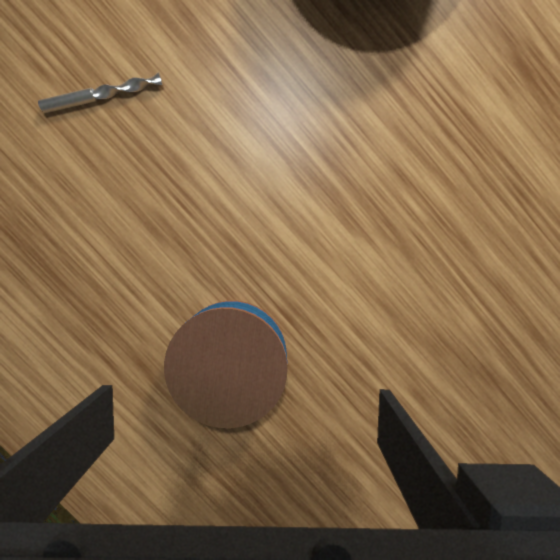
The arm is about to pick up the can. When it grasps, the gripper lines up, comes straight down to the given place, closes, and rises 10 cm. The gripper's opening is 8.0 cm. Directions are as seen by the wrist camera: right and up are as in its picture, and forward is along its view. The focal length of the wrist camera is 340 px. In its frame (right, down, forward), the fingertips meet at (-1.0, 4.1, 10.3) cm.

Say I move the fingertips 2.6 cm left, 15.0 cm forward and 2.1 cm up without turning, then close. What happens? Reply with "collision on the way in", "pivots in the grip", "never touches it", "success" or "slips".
slips

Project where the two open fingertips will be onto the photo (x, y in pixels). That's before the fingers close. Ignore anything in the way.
(177, 306) and (284, 307)

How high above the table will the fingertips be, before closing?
1.2 cm

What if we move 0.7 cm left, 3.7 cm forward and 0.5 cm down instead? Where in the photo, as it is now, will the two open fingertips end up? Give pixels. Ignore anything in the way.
(140, 389) and (334, 392)
